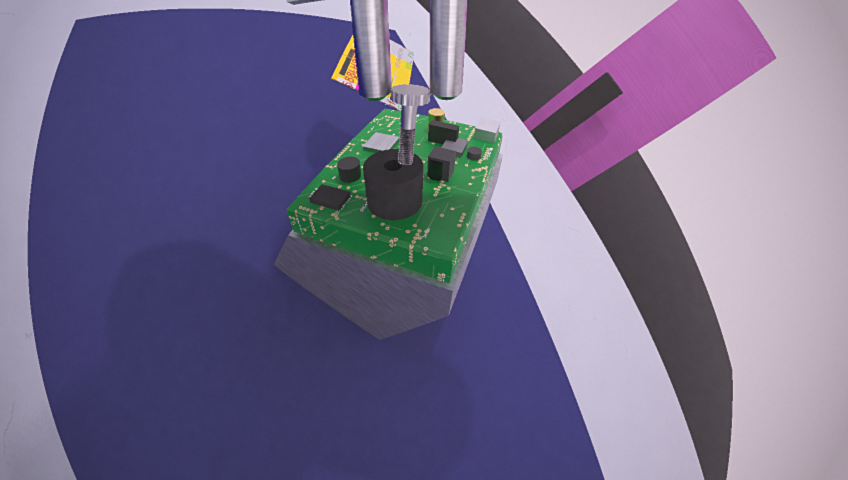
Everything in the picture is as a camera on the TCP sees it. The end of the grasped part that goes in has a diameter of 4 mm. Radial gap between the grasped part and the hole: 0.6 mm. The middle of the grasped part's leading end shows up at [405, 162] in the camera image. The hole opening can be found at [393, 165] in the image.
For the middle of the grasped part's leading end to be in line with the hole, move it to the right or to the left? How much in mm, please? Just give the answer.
Left, 3.4 mm

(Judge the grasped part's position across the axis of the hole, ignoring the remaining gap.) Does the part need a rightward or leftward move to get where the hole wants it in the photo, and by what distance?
Leftward, 3.4 mm

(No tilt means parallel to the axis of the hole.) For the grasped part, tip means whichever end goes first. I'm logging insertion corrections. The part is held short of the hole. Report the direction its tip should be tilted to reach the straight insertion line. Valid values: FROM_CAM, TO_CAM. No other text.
FROM_CAM

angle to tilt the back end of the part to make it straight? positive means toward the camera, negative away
+6°

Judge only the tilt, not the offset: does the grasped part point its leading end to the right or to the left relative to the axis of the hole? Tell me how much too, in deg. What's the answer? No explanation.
Left, 4°

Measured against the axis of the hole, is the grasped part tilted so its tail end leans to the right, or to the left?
Right

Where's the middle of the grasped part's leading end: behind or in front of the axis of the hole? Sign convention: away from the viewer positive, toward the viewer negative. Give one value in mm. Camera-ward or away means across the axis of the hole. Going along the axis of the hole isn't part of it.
-2.8

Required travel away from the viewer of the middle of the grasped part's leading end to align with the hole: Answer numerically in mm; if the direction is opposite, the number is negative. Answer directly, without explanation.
+2.8

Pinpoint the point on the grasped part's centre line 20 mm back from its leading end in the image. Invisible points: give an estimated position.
[410, 90]

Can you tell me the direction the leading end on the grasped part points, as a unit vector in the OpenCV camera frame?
[-0.09, 0.74, 0.67]

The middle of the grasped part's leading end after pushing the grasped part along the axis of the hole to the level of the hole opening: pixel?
[405, 170]

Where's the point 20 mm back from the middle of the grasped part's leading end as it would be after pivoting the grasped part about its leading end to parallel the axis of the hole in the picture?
[405, 93]

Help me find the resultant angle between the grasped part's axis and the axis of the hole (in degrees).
7°
